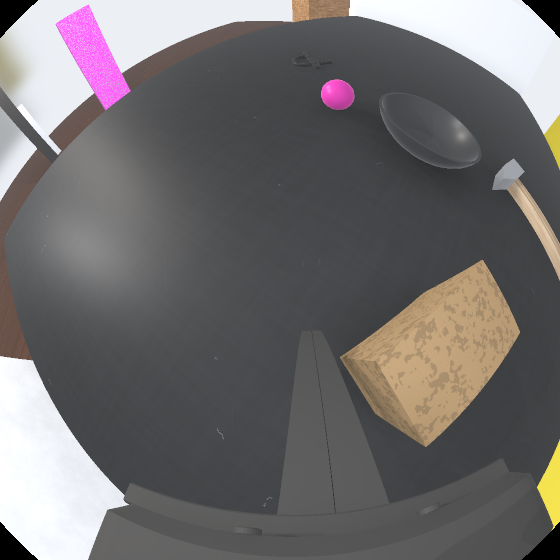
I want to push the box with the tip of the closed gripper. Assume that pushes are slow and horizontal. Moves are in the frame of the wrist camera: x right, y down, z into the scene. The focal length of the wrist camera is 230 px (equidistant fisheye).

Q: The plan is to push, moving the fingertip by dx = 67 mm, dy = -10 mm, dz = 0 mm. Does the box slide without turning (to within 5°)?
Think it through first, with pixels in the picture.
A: The push goes from [311, 334] to [425, 309].
In the picture, it goes mostly right.
The center of mass is at [429, 349]. Projected to the push's height, it's at [416, 350].
The push's line passes above the center of mass.
Pushing right, above the center of mass, turns it clockwise.
Answer: No.
